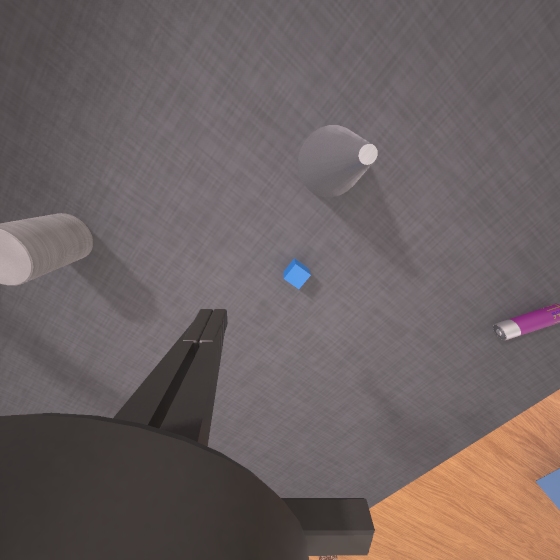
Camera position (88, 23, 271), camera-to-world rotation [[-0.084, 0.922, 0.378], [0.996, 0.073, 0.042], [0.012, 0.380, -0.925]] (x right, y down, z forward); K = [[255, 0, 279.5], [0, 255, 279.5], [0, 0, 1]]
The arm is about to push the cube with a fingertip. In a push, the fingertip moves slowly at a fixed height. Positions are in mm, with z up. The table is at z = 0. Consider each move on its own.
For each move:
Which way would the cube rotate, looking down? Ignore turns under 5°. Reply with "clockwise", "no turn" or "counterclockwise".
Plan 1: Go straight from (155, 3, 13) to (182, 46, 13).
no turn
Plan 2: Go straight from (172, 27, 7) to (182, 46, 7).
no turn
